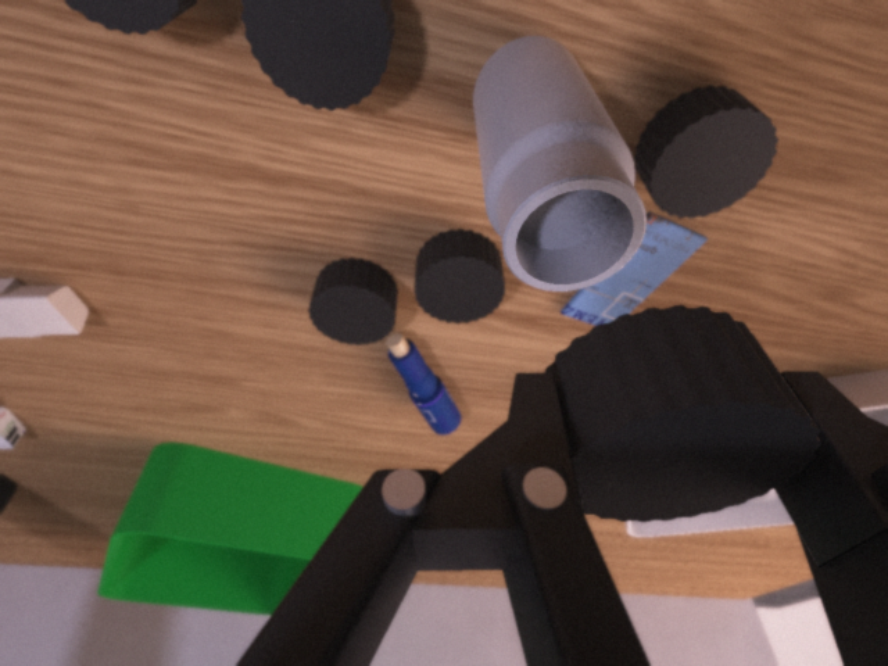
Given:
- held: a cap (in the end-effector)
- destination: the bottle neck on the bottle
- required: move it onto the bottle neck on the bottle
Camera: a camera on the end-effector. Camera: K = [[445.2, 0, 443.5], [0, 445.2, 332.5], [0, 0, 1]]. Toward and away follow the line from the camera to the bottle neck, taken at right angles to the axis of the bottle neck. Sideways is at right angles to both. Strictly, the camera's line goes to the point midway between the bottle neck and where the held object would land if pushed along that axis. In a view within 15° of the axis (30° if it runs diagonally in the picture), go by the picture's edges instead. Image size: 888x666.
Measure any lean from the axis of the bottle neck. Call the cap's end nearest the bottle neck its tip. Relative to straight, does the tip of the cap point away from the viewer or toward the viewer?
away
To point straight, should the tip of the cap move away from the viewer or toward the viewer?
toward
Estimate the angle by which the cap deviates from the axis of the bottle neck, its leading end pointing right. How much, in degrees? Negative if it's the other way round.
-1
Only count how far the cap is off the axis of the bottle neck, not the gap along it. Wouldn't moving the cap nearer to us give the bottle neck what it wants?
Yes
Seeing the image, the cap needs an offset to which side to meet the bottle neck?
The left
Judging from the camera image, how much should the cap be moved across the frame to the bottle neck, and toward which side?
3 mm toward the left
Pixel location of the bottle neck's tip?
(573, 241)
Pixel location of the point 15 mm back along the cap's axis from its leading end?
(678, 468)
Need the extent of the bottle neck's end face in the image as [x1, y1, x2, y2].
[506, 179, 644, 291]
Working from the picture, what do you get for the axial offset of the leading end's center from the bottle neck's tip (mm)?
25 mm
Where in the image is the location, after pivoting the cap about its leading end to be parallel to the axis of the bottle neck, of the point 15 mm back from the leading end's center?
(675, 470)
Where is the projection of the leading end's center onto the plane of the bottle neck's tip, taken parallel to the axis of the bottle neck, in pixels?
(604, 277)
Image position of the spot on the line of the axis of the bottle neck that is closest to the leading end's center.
(607, 346)
